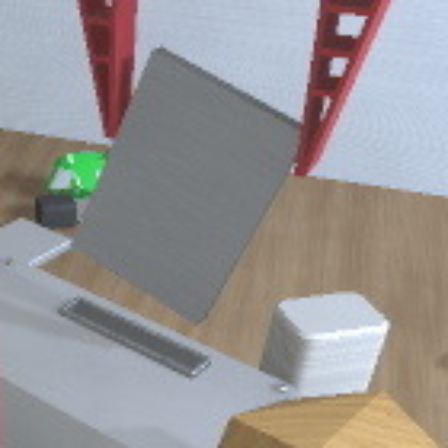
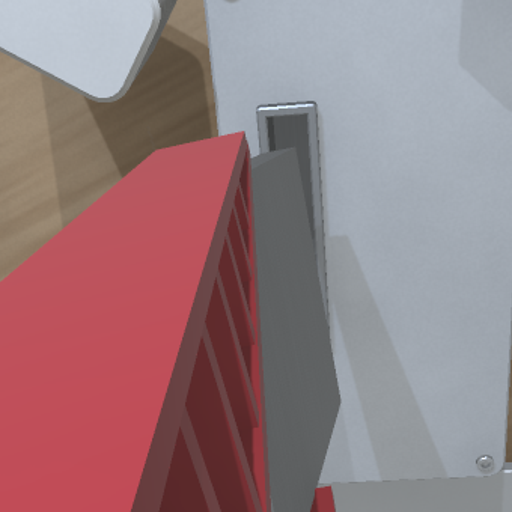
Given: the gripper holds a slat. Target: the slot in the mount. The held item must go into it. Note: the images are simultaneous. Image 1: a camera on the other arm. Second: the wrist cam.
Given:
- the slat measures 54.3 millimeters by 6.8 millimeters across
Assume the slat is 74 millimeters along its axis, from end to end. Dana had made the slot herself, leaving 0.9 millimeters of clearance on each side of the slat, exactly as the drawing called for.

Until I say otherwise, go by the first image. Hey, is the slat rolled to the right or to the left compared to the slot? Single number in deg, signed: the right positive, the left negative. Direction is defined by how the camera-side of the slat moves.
+8
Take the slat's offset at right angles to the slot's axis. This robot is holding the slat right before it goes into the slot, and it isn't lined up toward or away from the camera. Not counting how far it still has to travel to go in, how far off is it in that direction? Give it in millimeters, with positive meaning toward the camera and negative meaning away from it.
+1.1 mm
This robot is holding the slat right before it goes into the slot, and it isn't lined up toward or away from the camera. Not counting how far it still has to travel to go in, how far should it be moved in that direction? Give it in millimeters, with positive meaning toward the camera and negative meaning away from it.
-1.1 mm
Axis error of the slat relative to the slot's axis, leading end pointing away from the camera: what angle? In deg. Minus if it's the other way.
+1
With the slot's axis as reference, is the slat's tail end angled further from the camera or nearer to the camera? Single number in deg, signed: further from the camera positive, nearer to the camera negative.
-1
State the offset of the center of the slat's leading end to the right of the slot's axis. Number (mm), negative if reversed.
-1.1
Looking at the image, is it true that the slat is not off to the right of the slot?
Yes
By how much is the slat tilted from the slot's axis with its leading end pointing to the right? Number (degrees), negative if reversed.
-16
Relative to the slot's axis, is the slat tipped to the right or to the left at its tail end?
Right
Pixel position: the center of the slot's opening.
(132, 332)
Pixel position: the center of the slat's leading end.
(136, 281)
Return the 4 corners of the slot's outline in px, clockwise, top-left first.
(65, 307), (79, 299), (204, 358), (191, 368)
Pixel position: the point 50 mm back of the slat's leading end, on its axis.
(197, 158)
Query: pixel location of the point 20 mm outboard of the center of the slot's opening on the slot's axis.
(139, 285)
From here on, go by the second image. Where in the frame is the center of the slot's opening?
(295, 237)
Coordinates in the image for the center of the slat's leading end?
(303, 280)
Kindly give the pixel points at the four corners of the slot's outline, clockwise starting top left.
(266, 117), (307, 114), (321, 342), (285, 344)
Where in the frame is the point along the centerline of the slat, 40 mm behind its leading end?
(270, 332)
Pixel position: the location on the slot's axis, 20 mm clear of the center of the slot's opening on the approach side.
(295, 275)
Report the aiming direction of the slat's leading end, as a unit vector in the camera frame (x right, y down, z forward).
[0.19, -0.27, 0.95]
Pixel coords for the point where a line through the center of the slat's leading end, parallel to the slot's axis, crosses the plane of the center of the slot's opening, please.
(302, 238)
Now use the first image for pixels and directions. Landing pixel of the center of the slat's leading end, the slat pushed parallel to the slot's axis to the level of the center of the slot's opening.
(129, 333)
